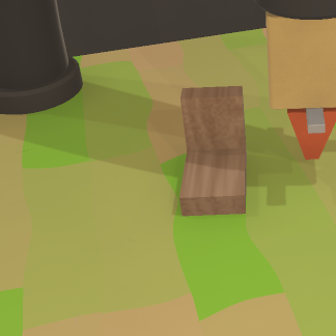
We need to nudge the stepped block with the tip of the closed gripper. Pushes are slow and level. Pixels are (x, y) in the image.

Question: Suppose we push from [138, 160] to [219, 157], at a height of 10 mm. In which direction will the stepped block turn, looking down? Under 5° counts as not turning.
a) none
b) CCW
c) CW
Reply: c
